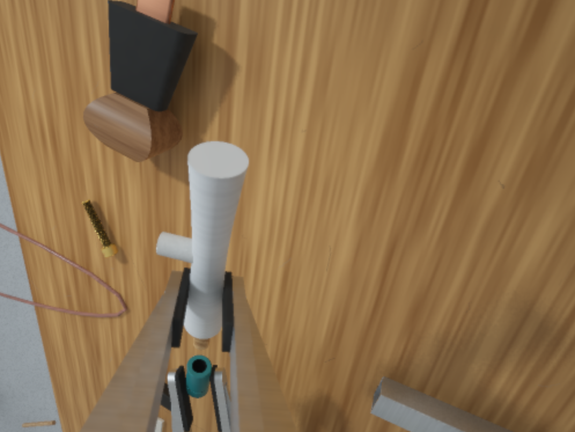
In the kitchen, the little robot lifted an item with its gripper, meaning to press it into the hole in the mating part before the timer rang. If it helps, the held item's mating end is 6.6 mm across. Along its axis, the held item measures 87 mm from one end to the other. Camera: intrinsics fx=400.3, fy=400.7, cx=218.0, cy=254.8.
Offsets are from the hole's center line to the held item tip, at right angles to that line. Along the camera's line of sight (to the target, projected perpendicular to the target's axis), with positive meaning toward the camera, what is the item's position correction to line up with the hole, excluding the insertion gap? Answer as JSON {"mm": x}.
{"mm": -4.0}
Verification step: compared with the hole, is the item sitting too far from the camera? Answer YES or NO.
NO
